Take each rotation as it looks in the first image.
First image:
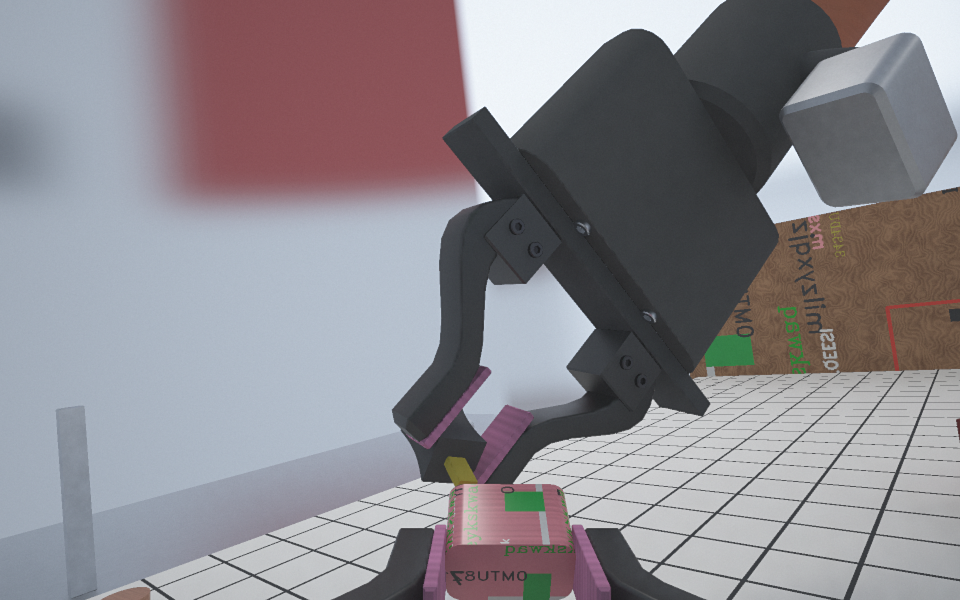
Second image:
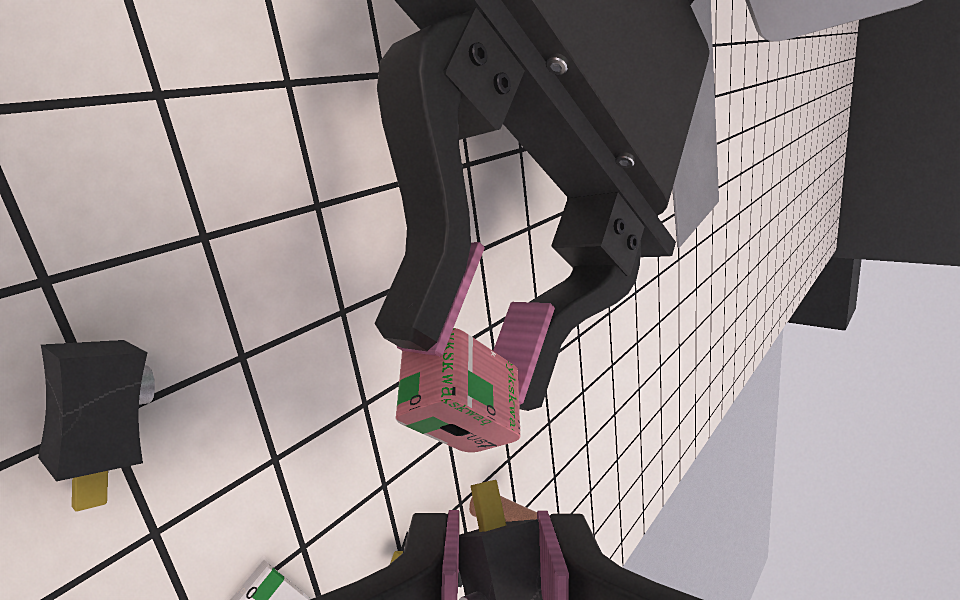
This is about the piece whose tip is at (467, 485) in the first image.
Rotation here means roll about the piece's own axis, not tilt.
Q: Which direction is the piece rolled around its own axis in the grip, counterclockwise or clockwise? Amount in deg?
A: Counterclockwise, 30.3°
